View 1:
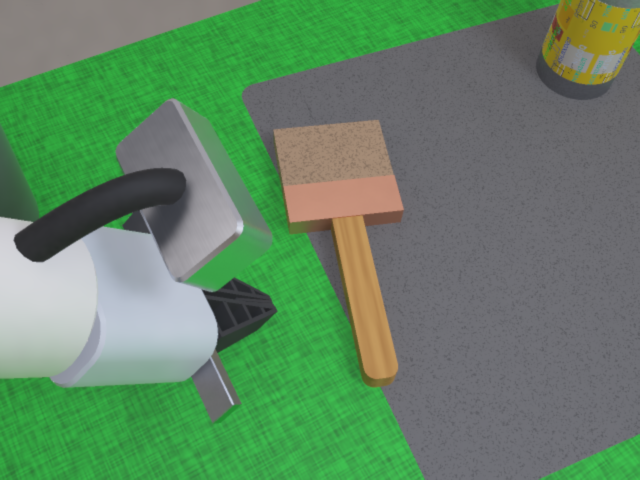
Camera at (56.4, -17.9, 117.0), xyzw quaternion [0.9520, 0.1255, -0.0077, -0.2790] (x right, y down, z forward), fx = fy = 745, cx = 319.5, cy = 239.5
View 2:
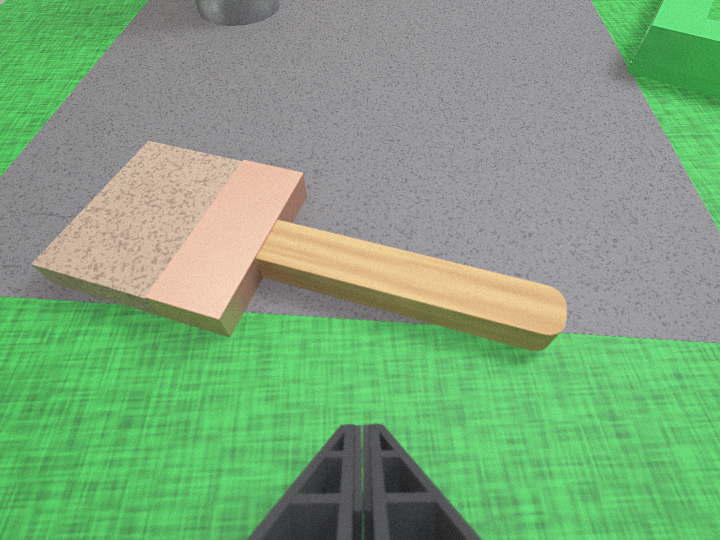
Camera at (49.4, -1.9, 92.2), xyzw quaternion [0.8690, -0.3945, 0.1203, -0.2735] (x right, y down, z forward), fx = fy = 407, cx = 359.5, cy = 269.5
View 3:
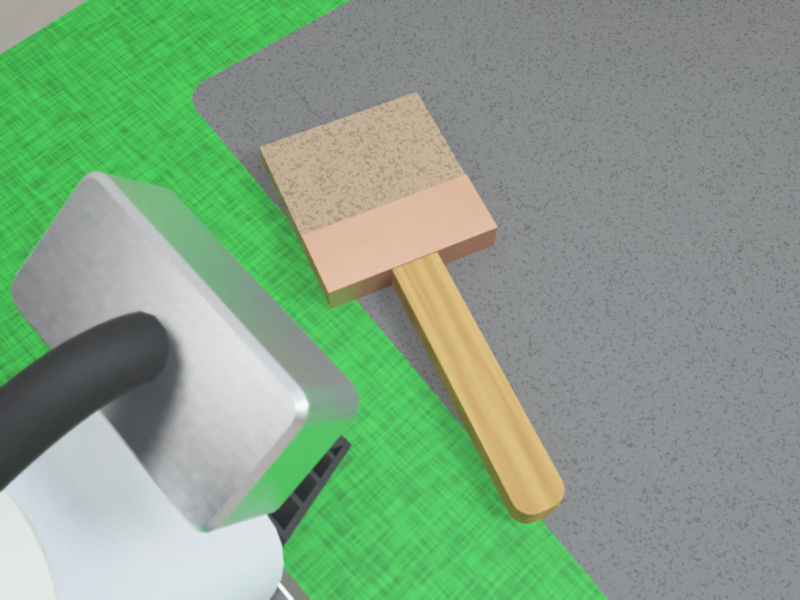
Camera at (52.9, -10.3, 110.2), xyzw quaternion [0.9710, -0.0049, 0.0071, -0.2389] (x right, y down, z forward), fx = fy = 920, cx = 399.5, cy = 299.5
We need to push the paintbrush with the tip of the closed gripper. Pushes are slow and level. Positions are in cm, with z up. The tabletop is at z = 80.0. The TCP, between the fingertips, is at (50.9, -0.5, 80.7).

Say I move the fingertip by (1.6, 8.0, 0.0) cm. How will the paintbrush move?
It slides, and turns clockwise by about 10° (seen from above).

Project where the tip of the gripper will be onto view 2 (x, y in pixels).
(220, 256)

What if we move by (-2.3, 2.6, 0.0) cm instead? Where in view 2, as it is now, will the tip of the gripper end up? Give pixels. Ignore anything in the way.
(231, 453)

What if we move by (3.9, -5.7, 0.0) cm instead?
(638, 492)

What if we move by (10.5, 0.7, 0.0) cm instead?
(529, 215)
